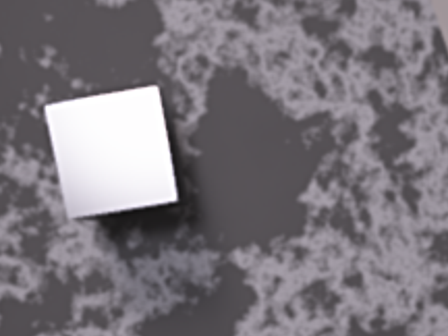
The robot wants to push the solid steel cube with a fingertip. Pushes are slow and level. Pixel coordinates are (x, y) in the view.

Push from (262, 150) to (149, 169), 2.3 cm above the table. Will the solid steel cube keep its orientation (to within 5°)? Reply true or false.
false
